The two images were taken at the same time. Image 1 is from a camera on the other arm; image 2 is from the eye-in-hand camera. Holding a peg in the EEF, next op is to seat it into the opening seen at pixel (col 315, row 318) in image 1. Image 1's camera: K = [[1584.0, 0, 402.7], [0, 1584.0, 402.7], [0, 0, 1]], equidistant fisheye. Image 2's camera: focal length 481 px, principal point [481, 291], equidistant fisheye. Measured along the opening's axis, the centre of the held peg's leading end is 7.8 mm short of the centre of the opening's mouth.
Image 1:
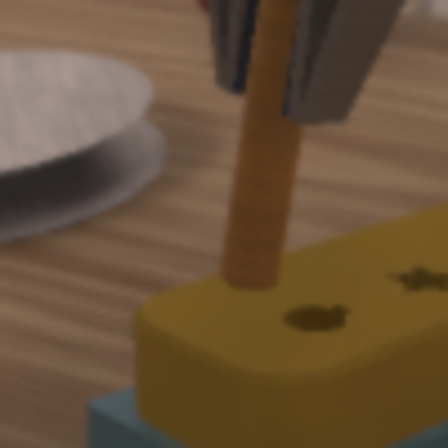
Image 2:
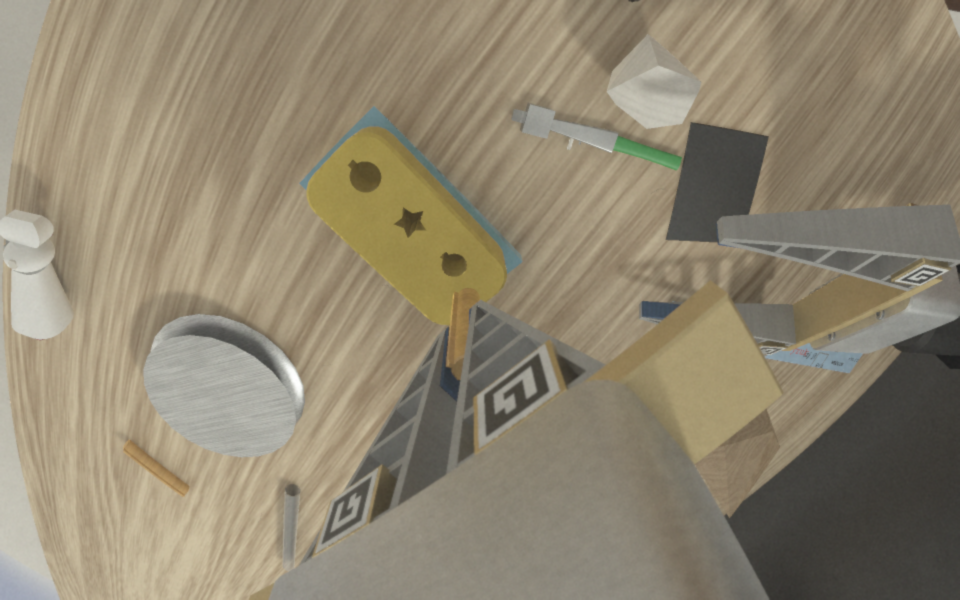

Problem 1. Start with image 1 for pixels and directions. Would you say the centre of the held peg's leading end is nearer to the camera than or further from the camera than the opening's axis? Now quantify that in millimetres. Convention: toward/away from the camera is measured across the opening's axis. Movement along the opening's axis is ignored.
nearer, 5.2 mm
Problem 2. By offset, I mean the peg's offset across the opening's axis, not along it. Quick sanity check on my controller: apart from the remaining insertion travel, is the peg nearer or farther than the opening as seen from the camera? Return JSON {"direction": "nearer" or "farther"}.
{"direction": "nearer"}
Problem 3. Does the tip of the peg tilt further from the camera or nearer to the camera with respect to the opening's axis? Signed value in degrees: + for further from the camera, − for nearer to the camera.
-1
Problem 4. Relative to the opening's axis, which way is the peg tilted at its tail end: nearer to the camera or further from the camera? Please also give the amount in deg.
further, 1 degree
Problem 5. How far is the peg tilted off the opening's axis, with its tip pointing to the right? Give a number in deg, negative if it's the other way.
-8
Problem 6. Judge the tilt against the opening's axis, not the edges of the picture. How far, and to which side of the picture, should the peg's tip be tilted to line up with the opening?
8° to the right
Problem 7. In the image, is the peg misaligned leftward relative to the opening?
Yes
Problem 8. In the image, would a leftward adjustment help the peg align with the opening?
No
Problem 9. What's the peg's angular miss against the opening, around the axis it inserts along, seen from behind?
30 degrees counterclockwise
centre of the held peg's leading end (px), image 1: [248, 281]
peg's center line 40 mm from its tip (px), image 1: [292, 3]
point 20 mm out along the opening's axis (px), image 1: [318, 188]
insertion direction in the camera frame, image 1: [-0.04, 0.89, 0.44]
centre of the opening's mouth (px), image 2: [454, 265]
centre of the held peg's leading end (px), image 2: [468, 298]
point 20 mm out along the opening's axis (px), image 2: [453, 290]
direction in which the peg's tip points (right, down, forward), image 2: [-0.02, -0.34, 0.94]
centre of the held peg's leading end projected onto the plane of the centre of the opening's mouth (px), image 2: [468, 288]
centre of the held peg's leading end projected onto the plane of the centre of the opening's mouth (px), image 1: [248, 332]
